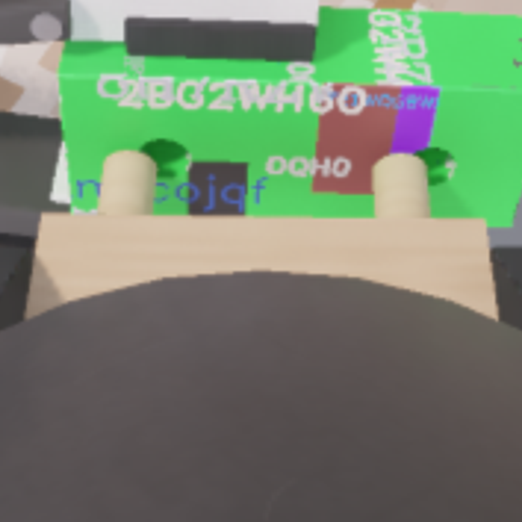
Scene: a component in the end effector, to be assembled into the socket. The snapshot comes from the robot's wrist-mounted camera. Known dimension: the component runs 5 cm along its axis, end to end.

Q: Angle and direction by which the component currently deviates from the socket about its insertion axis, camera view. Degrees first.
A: 3° counterclockwise
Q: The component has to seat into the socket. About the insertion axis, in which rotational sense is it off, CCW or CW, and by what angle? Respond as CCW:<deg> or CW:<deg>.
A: CCW:3
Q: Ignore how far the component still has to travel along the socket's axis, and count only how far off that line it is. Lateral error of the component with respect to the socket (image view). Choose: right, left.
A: Left
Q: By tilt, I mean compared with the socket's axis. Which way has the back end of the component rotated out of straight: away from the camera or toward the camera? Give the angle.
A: Away from the camera, 7°
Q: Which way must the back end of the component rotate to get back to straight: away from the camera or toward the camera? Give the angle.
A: Toward the camera, 7°
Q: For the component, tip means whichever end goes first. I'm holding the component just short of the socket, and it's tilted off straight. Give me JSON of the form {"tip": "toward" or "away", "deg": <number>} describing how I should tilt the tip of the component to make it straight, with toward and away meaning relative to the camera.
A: {"tip": "away", "deg": 7}
